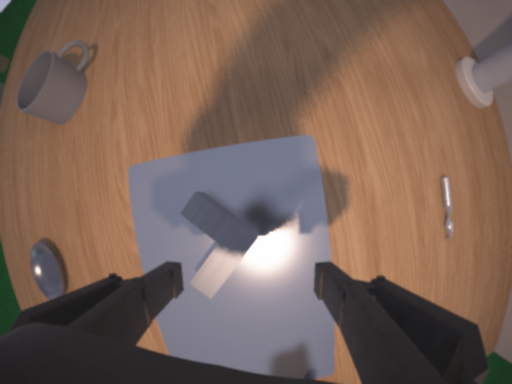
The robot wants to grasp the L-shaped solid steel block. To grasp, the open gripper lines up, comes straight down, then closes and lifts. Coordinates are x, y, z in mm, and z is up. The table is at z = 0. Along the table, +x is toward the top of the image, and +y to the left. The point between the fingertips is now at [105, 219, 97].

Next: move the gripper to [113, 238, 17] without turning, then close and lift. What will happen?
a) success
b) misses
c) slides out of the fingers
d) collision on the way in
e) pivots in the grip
a

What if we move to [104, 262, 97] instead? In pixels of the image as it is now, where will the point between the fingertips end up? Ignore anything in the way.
[180, 277]

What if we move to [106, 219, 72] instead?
[249, 265]

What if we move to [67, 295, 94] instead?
[146, 315]

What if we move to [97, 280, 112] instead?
[147, 292]
